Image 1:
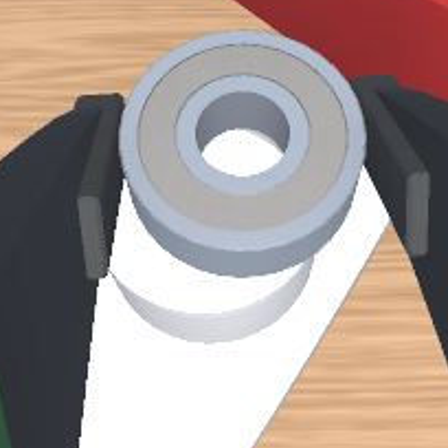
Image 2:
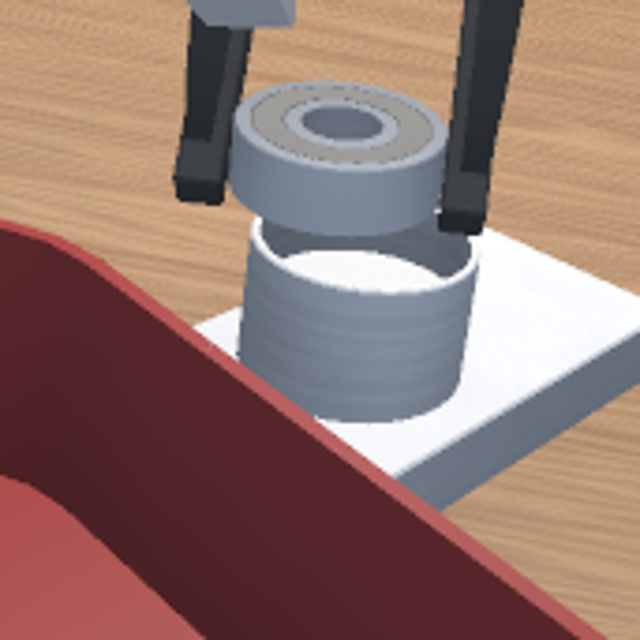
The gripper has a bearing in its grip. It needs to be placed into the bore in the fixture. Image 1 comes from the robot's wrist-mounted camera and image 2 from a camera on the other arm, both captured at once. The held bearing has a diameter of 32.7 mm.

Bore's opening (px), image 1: [204, 195]
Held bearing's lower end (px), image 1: [242, 167]
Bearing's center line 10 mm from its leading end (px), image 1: [242, 134]
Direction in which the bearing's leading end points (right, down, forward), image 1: [0.06, 0.49, 0.87]
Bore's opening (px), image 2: [367, 237]
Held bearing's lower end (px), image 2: [335, 185]
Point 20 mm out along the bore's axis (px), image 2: [383, 120]
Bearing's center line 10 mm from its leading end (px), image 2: [341, 127]
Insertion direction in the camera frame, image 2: [-0.17, 0.93, 0.33]
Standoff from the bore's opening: 8.3 mm
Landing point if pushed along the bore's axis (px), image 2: [329, 233]
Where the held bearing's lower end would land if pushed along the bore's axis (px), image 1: [243, 189]
